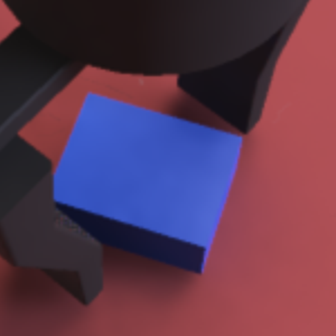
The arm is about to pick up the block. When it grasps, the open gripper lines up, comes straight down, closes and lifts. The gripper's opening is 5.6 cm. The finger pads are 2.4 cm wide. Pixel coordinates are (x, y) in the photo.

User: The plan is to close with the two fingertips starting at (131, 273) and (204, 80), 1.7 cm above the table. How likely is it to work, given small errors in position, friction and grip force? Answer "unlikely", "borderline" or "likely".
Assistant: borderline
